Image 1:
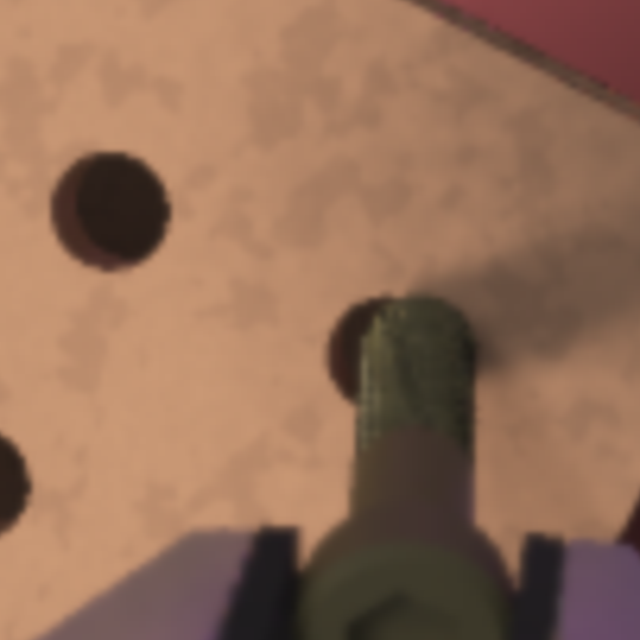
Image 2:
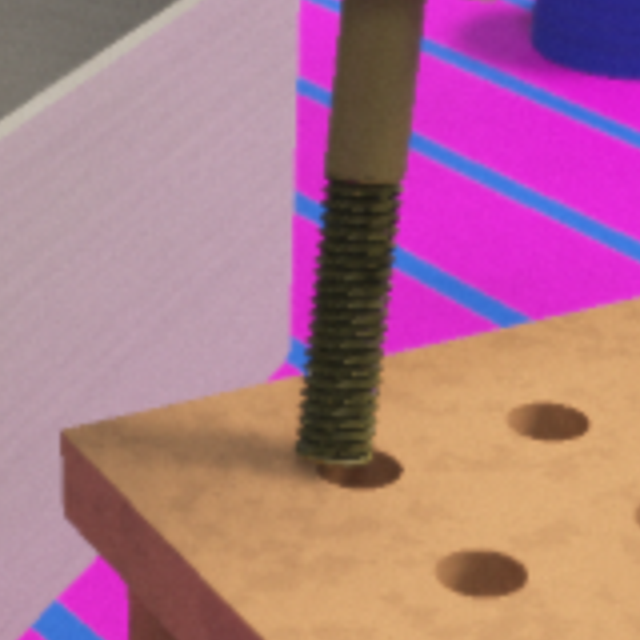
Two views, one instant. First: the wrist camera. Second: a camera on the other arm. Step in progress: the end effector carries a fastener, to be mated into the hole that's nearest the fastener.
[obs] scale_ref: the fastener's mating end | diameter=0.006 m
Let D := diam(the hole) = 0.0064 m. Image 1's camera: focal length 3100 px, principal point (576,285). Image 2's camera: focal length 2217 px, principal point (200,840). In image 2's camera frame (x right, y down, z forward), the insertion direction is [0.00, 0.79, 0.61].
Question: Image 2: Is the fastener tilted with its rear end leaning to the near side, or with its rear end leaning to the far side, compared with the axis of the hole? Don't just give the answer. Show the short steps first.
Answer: If it were straight, the fastener would be seen about 62° from end-on
It's seen about 74° from end-on
Its rear end leans 74 - 62 = 12° to the far side, so its tip points to the near side
Final answer: far side

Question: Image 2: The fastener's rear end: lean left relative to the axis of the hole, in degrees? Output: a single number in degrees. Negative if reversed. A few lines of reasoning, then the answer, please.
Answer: Tip at (333,455)
30 mm back along its center line: (381,24)
If it were straight, that would be at (351,43)
The difference has a component of 28.9 px right
At about 15.07 px/mm, that's 28.9 / 15.07 = 1.9 mm
Its rear end leans asin(1.9 / 30) = 4° that way, so its tip points left
Final answer: -4

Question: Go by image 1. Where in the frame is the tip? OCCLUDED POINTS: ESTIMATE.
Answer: (420,345)

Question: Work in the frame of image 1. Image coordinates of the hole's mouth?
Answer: (386,356)

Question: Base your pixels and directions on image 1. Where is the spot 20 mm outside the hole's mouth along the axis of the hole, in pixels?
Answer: (348,403)

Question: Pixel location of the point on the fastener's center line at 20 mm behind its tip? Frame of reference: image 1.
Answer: (413,482)

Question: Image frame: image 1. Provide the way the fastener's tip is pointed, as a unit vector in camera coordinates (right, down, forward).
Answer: [-0.03, -0.30, 0.95]

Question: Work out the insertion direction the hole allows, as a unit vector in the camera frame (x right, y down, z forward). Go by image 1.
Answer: [0.03, -0.09, 1.00]

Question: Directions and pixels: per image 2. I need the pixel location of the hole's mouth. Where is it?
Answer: (359,468)

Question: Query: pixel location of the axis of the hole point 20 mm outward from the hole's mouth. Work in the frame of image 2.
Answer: (373,206)

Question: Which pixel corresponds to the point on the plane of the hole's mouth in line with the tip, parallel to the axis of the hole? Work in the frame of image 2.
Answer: (332,464)

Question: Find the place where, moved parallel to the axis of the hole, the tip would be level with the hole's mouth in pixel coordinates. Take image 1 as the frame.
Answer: (421,343)

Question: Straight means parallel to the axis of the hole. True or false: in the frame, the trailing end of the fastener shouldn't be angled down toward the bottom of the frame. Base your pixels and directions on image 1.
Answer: True

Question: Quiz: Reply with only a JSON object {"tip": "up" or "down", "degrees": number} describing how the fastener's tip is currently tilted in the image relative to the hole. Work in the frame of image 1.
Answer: {"tip": "up", "degrees": 13}
